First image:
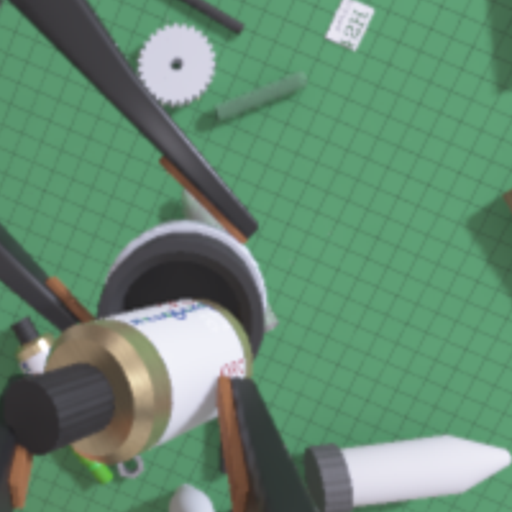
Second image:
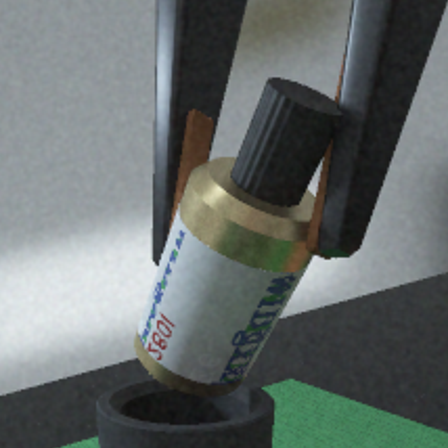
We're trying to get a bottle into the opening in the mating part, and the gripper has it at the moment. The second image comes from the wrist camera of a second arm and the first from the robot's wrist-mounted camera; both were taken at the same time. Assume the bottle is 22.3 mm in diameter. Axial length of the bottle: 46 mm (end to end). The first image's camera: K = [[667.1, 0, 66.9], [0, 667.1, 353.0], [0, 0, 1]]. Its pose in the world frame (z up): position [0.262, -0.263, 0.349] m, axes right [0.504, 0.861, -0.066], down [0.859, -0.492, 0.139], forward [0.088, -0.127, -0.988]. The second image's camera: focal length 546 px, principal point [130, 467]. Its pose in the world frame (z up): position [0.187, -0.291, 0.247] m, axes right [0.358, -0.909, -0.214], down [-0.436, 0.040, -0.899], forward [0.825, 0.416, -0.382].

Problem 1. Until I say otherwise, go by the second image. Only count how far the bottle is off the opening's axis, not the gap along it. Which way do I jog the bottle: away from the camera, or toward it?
toward
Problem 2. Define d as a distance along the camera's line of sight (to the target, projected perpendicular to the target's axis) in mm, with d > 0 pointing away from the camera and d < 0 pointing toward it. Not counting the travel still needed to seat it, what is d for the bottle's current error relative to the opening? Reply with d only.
7.1
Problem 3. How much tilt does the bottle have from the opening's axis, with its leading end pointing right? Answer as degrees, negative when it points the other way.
-19.4
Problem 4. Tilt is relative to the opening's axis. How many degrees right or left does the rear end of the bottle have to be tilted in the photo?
19.4° left.
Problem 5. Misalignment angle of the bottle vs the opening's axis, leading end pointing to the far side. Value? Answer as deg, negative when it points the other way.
+23.8
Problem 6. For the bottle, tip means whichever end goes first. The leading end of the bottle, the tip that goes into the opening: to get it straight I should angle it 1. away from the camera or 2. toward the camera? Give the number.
2
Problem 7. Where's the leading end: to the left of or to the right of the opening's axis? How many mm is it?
0.3 mm right
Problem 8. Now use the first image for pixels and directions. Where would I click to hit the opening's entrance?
[178, 323]
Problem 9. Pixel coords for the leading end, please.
[203, 356]
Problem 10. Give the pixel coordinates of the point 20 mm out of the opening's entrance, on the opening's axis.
[173, 349]
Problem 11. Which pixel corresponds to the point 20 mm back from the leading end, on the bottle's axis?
[140, 378]
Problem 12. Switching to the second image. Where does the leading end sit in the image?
[186, 363]
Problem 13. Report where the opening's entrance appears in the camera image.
[184, 398]
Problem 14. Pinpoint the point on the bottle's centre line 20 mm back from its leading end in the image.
[227, 272]
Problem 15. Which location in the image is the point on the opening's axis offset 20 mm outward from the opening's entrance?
[185, 285]
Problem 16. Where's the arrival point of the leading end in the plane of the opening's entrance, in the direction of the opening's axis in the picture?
[186, 387]
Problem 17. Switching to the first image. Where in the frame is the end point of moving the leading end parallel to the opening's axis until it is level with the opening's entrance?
[203, 349]
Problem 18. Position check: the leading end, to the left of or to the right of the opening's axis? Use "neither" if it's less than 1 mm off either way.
right
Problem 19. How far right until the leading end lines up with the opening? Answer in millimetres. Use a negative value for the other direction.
-5.0
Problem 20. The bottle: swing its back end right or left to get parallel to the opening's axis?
right
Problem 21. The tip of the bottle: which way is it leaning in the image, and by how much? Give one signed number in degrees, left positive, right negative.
-30.3°
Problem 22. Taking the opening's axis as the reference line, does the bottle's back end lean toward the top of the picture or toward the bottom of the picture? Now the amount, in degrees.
0.8 deg up
